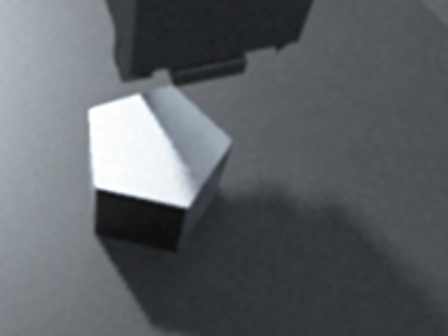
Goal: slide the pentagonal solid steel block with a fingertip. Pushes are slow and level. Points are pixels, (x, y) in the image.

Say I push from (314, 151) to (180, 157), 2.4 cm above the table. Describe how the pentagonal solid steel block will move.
It slides along with almost no turn.
